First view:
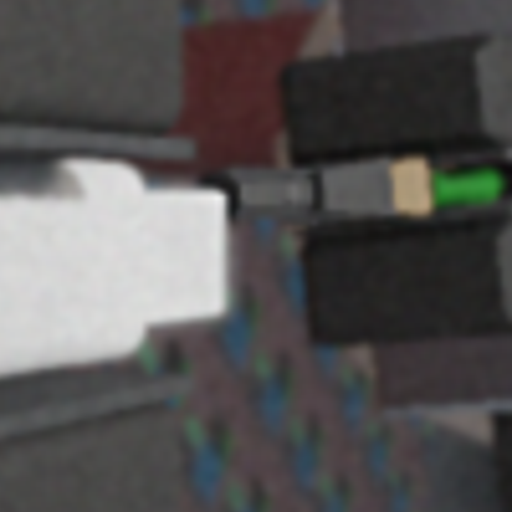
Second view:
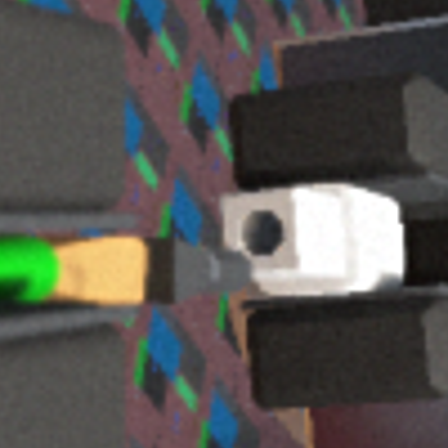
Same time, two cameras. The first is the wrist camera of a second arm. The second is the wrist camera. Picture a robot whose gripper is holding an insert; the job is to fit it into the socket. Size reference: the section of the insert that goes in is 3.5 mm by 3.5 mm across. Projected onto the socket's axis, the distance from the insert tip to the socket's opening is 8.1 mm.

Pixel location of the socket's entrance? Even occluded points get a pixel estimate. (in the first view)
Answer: (170, 253)

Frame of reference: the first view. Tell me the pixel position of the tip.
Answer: (218, 197)

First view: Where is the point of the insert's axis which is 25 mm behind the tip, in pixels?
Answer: (338, 192)

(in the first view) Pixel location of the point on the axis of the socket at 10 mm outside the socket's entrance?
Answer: (232, 249)

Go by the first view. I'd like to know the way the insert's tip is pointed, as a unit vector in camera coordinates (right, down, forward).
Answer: [-0.39, 0.02, -0.92]

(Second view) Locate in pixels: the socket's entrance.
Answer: (260, 233)

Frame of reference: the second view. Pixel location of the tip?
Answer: (233, 271)

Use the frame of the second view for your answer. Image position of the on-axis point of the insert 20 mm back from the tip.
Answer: (146, 270)

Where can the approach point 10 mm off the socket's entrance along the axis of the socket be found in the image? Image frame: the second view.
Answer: (225, 228)

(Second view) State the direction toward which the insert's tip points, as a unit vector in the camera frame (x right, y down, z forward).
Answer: [0.37, 0.03, 0.93]

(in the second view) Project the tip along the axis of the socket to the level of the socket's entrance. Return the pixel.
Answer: (261, 272)

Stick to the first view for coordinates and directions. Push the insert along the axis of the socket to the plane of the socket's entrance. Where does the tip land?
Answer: (167, 196)

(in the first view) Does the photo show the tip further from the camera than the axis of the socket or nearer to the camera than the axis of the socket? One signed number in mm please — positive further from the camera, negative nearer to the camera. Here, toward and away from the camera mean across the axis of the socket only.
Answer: 0

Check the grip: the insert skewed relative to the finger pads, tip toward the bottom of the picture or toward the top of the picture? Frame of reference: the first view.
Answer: Up

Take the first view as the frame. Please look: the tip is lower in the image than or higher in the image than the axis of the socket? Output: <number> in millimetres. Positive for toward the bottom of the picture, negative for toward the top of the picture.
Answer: -4

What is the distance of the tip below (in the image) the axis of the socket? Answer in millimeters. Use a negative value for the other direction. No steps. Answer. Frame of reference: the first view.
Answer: -4

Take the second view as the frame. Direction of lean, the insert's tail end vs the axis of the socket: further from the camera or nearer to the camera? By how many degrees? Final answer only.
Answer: 0°
